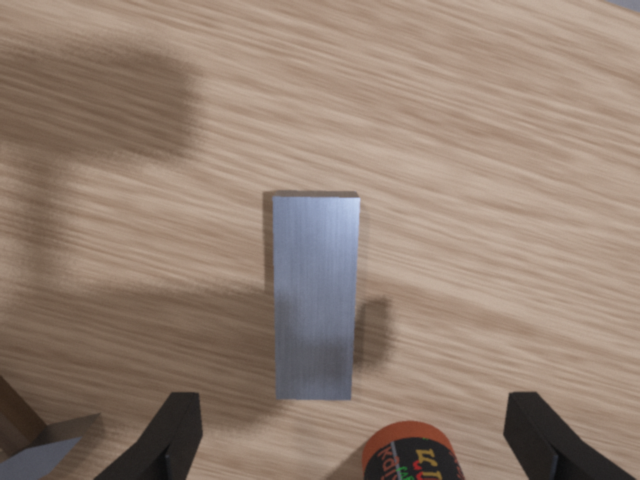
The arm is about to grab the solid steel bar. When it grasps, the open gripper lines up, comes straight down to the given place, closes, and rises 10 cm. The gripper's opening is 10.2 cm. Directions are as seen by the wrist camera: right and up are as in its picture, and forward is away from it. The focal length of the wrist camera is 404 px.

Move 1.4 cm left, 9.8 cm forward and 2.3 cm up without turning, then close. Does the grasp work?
Yes

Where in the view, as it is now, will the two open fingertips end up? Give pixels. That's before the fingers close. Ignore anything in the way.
(227, 301) and (403, 300)

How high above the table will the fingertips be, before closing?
1.3 cm
